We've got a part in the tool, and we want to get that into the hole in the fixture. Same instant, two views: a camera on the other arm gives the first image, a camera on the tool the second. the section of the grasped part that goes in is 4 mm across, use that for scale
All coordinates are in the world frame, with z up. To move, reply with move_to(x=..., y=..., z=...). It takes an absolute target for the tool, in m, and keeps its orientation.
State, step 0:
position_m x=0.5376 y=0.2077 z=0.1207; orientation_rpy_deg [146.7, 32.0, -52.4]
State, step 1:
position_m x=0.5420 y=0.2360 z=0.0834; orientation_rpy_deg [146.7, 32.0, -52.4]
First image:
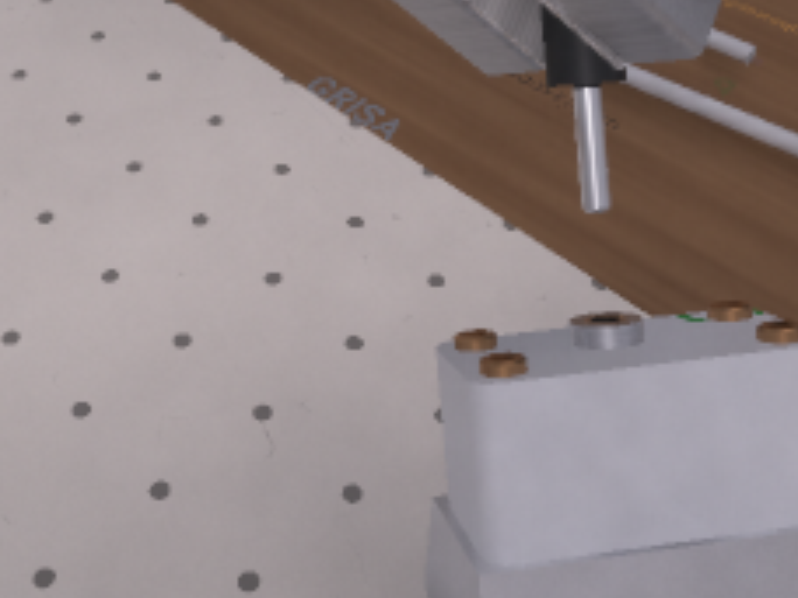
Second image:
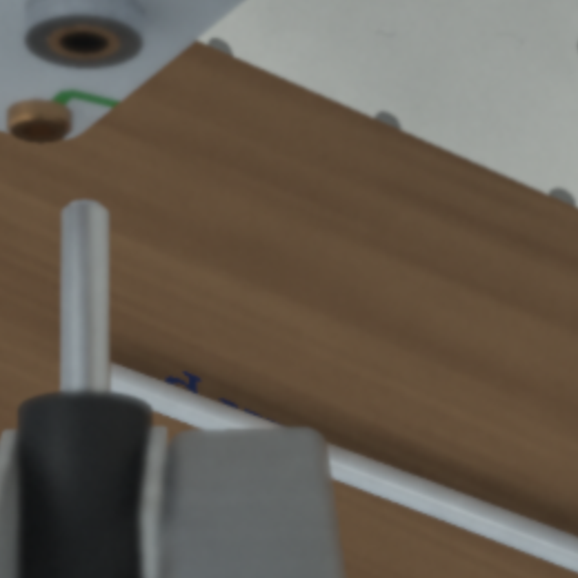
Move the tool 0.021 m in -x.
move_to(x=0.5210, y=0.2360, z=0.0834)
